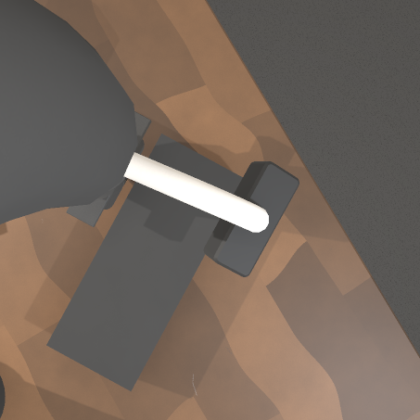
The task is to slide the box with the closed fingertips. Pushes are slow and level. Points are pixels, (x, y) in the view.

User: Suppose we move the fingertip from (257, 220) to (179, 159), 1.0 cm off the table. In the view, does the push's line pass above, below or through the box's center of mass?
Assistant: Above it

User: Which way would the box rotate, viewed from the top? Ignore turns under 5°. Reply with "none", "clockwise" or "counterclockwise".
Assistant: counterclockwise
